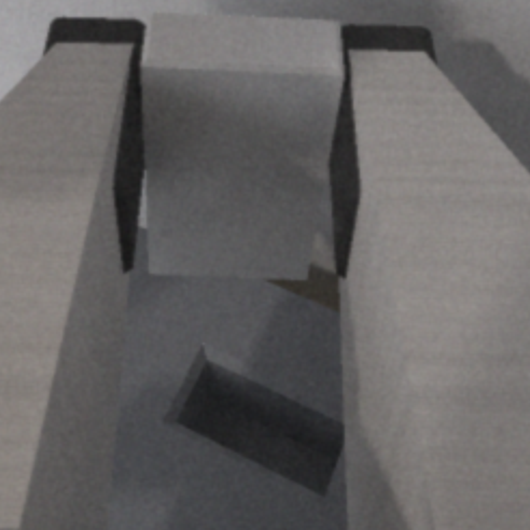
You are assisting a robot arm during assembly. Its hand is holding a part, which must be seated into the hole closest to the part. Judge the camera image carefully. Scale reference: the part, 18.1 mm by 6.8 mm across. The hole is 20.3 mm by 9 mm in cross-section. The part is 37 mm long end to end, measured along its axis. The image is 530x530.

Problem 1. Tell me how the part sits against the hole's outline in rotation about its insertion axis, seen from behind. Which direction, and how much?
Counterclockwise, 24 degrees
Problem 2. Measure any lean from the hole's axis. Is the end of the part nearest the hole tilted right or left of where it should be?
left
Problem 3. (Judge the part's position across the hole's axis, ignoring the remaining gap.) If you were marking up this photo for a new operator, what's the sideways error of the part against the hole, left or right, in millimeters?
Left, 5 mm
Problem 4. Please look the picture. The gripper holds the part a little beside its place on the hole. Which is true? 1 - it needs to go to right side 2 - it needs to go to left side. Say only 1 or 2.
1
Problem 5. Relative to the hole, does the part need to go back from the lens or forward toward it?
Forward toward the lens, 9 mm.
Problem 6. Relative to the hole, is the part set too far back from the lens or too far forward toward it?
Too far back from the lens, 9 mm.
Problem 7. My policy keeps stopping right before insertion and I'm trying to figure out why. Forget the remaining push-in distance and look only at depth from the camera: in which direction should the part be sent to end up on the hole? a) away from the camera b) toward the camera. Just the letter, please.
b
